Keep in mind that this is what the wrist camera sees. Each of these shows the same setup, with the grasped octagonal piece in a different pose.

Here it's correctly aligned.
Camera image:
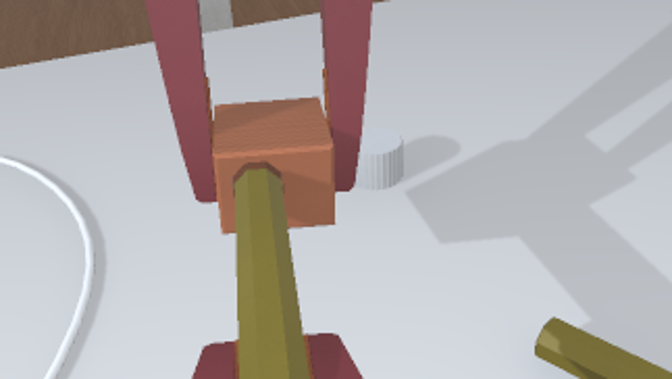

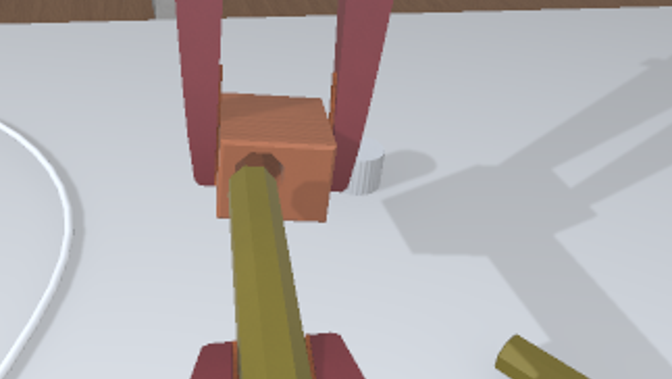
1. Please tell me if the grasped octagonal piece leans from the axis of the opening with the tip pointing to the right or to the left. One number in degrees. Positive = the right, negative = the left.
-1
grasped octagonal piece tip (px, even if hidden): [251, 186]
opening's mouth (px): [259, 175]
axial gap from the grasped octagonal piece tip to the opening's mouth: 11.6 mm

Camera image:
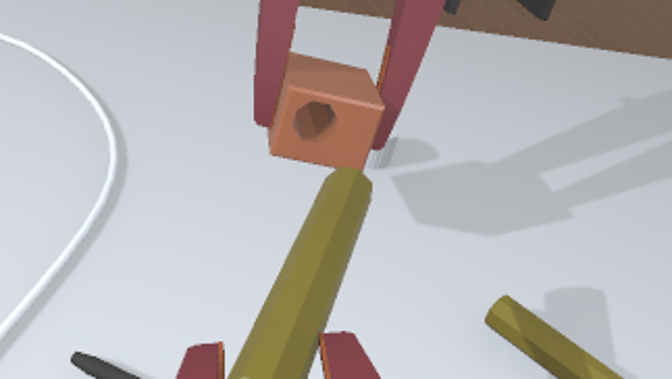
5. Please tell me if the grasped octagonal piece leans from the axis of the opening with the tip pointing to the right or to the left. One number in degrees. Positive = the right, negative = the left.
19
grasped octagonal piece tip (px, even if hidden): [349, 187]
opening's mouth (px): [315, 122]
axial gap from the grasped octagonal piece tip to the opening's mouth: 59.6 mm

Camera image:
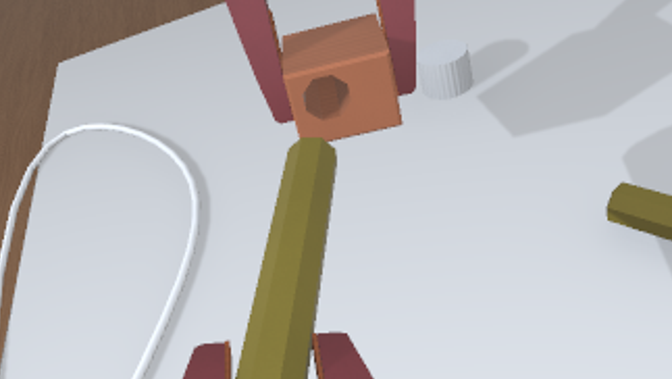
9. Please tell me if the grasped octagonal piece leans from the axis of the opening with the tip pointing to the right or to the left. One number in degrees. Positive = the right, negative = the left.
9
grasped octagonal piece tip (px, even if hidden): [312, 156]
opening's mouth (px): [326, 98]
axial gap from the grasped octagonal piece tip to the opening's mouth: 45.4 mm

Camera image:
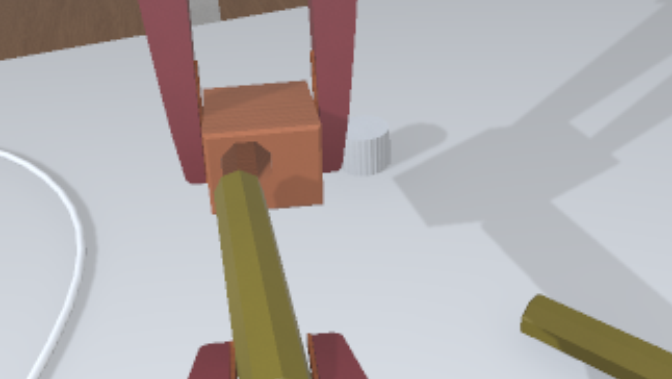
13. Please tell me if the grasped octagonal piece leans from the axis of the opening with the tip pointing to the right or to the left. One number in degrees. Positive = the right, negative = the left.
-3
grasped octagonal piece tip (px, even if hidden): [238, 191]
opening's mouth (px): [247, 165]
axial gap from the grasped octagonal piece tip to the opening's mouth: 9.6 mm

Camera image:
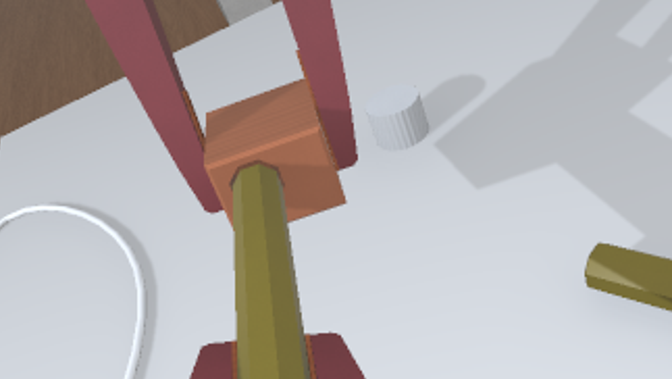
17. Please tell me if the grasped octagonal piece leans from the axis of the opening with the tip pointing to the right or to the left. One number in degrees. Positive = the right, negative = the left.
0
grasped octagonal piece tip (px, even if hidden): [257, 185]
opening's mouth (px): [257, 184]
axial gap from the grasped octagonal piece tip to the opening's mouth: 0.2 mm

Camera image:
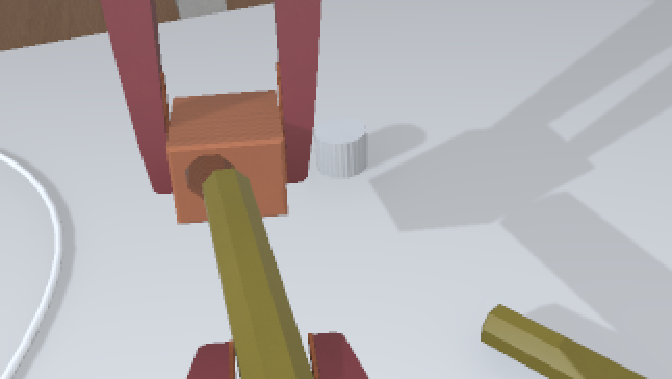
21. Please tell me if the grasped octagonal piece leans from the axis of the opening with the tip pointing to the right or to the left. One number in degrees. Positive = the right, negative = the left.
-7
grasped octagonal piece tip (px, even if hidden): [226, 188]
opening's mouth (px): [211, 177]
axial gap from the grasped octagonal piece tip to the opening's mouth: 12.6 mm

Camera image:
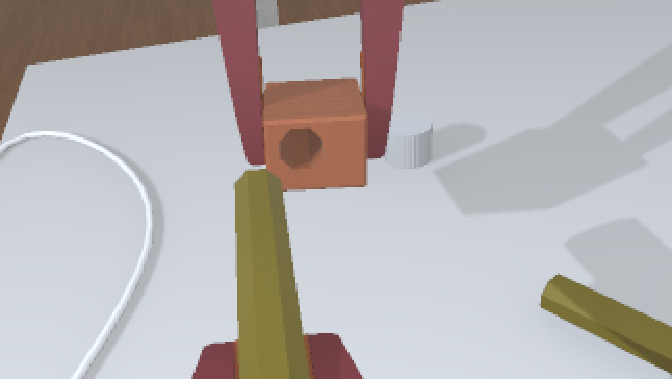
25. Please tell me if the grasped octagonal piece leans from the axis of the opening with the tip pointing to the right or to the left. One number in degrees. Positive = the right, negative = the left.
-4
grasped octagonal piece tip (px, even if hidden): [258, 189]
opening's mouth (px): [301, 149]
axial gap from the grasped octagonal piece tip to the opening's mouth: 45.5 mm
